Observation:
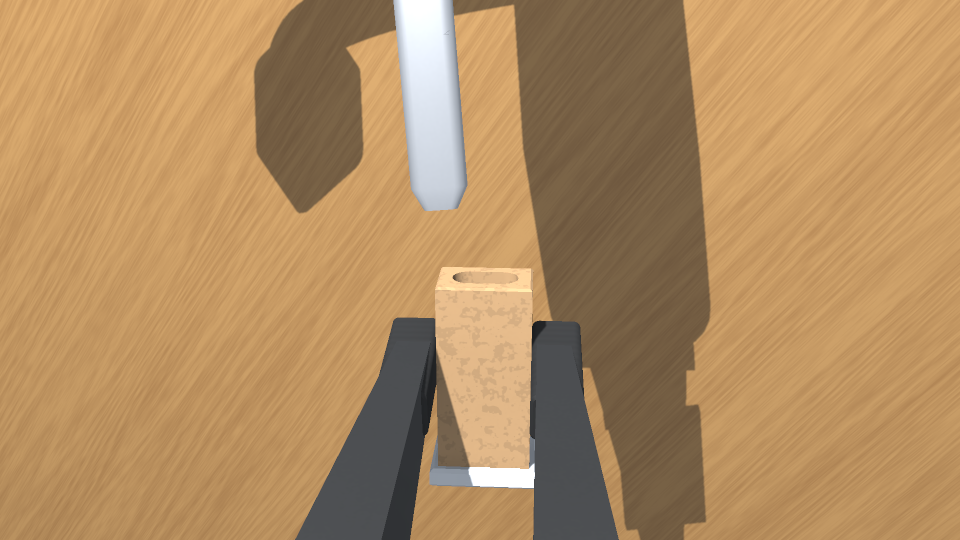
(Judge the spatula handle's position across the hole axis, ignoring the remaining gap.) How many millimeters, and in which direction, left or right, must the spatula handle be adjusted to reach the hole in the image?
7.9 mm, right

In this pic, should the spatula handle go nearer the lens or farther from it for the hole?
Nearer

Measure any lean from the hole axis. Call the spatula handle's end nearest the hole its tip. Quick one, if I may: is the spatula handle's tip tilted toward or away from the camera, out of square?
Toward

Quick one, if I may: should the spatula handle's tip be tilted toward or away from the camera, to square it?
Away

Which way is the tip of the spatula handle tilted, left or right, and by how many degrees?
Right, 4 degrees

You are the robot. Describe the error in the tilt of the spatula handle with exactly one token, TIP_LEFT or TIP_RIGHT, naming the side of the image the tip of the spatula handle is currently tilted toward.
TIP_RIGHT

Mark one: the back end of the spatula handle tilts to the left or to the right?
left
